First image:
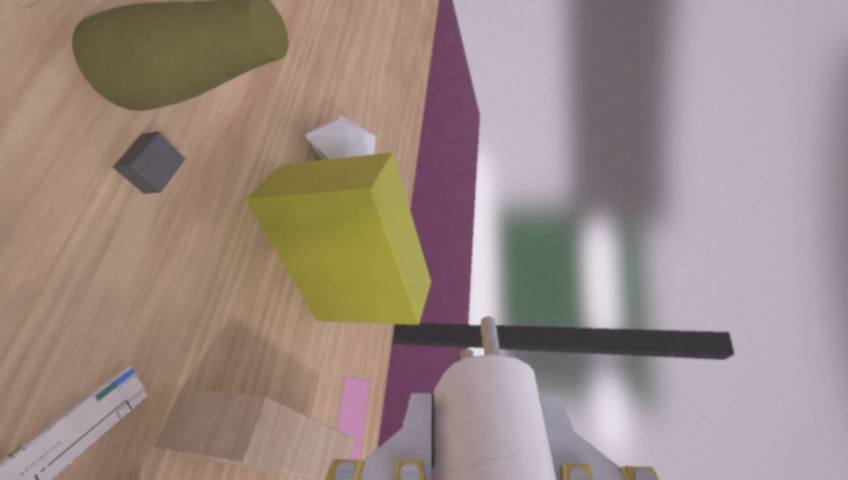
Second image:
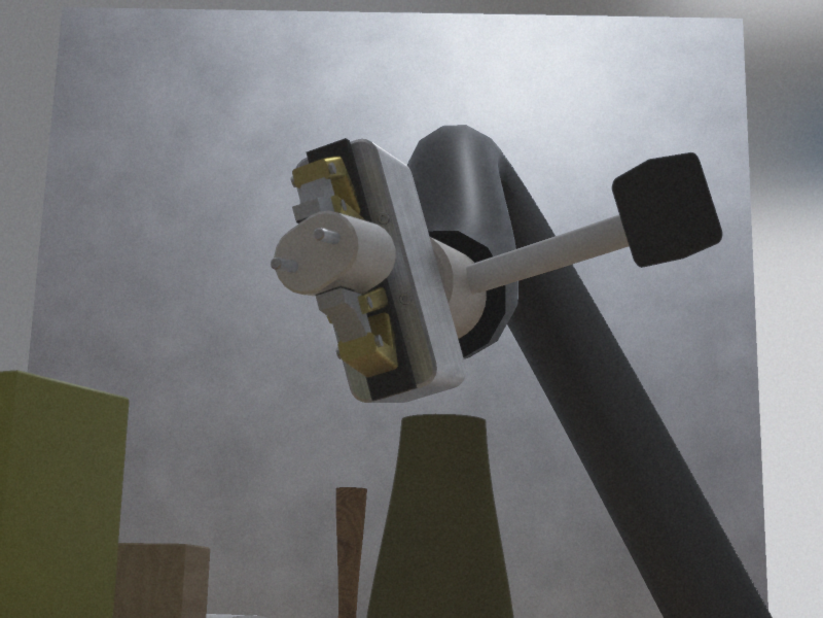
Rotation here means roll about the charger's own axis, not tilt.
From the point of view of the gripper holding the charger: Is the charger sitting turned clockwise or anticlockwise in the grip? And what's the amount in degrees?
Clockwise, 14°
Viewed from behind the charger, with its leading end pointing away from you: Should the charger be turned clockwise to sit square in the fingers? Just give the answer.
No
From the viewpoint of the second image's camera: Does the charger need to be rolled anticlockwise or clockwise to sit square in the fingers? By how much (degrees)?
Clockwise, 14°
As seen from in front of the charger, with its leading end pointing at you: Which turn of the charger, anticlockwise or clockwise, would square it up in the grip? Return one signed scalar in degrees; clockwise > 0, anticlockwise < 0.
+14
